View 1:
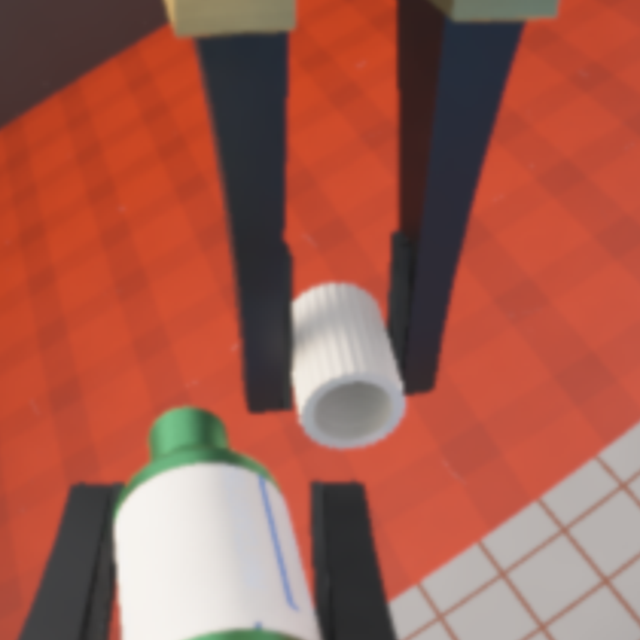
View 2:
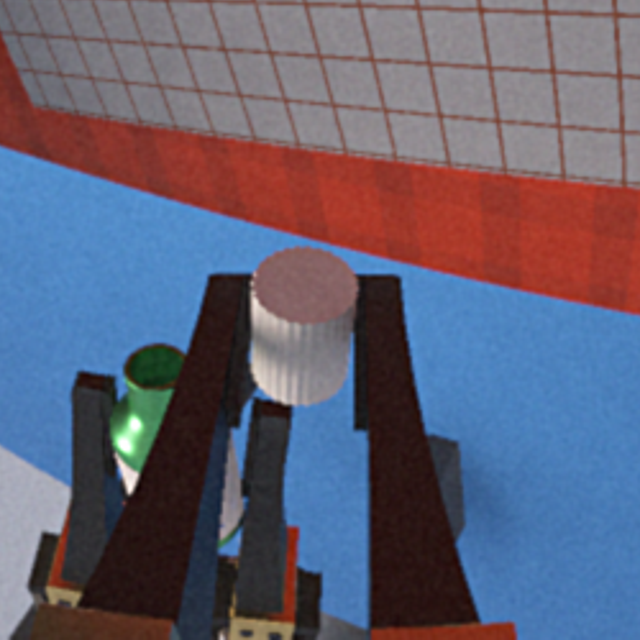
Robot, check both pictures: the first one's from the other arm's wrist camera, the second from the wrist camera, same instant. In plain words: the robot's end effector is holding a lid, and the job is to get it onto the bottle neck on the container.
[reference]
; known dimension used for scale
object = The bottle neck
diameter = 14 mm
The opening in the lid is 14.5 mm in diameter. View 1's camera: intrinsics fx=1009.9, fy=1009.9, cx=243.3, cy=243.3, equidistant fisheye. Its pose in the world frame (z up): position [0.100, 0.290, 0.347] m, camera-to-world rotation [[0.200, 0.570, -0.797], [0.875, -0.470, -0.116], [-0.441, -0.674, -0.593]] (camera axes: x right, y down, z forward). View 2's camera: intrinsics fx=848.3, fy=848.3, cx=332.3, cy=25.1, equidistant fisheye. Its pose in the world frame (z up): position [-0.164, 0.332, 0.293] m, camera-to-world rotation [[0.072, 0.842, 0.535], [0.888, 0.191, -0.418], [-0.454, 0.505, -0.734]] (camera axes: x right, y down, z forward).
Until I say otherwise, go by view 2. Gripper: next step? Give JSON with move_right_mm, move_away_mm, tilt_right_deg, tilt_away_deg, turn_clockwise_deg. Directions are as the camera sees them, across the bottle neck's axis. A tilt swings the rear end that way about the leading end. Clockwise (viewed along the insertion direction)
{"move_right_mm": -29.1, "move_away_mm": 6.6, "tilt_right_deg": -3, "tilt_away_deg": 6, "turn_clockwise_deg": 0}

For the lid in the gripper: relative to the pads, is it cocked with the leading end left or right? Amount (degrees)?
4.3° left

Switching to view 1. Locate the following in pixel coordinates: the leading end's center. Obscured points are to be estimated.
[353, 411]

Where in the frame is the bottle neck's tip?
[187, 437]

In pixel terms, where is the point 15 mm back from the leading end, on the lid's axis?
[341, 357]

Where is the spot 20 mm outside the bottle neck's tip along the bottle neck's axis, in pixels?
[177, 370]

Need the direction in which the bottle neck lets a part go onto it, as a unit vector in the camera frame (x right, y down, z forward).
[0.14, 0.48, -0.86]

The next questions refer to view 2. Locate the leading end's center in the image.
[300, 367]

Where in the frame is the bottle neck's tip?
[155, 366]

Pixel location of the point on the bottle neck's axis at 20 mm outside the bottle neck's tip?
[140, 298]

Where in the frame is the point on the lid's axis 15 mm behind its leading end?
[302, 321]

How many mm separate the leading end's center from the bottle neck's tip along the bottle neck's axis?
1.7 mm

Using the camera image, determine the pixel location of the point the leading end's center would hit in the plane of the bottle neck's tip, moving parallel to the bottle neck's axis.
[300, 372]

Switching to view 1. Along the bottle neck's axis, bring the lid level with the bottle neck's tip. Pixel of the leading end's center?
[355, 417]
